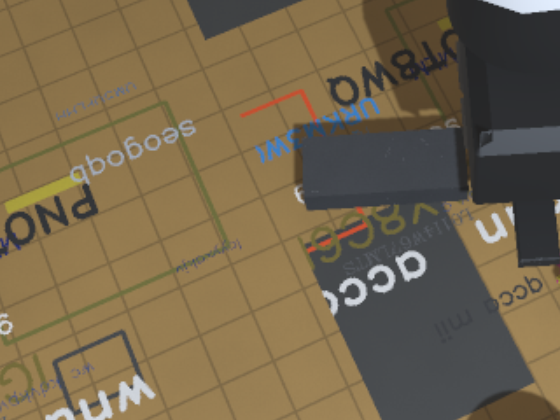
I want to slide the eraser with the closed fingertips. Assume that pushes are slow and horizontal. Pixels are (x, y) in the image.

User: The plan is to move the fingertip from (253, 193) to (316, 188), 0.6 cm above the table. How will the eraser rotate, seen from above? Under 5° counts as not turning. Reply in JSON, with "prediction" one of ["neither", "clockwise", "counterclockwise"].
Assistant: {"prediction": "neither"}
